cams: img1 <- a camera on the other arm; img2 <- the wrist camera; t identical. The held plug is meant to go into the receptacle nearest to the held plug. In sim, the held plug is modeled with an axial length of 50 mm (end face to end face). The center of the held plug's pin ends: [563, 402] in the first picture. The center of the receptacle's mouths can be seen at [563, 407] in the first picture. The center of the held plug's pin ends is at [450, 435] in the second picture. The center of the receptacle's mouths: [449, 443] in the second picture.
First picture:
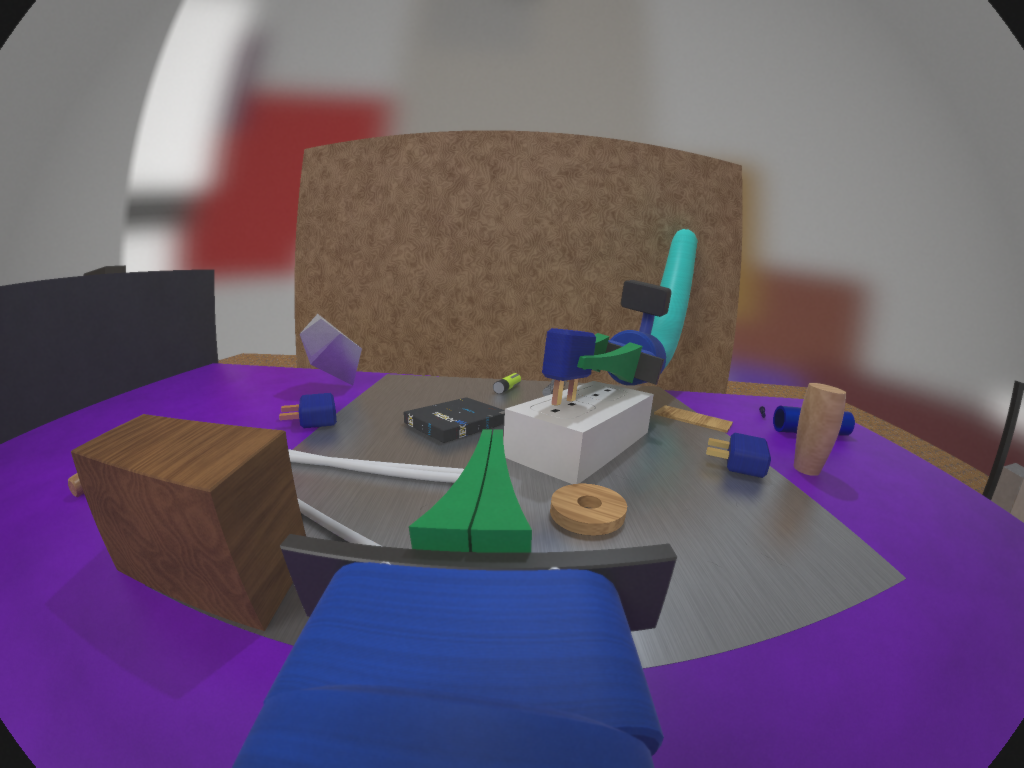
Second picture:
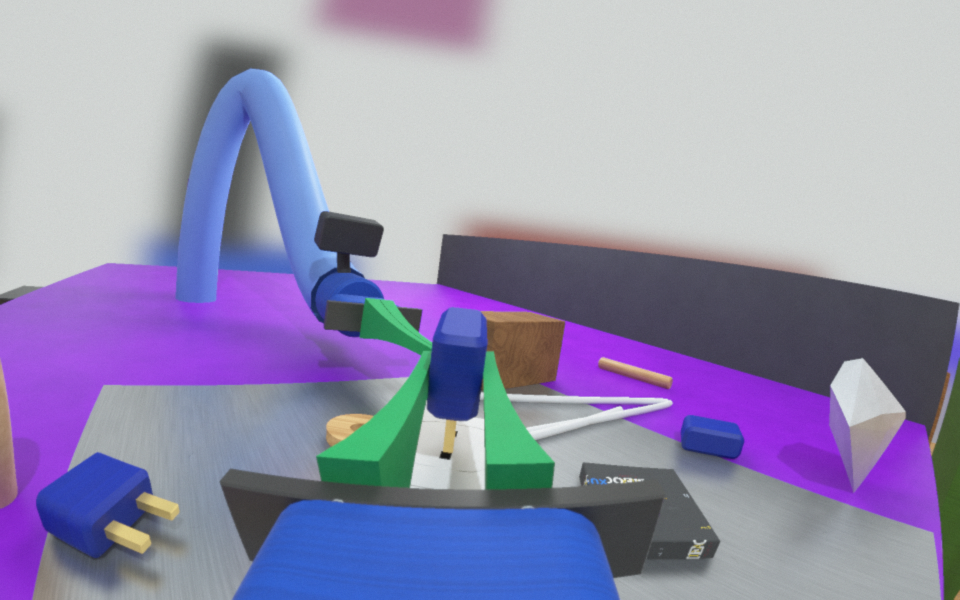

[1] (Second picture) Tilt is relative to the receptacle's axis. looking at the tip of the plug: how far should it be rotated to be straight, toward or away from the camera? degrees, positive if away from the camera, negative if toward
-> -5°
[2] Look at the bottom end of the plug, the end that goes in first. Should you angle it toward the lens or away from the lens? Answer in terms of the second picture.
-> toward
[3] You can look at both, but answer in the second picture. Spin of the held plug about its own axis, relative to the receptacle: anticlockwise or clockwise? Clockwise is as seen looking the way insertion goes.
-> anticlockwise
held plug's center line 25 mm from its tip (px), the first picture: [568, 367]
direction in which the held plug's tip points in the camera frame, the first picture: [-0.11, 0.98, 0.18]
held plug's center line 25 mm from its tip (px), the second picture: [456, 381]
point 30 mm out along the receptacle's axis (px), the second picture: [457, 376]
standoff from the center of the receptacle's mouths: 4 mm
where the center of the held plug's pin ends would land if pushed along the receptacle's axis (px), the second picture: [449, 442]
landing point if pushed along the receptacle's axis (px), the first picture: [563, 407]
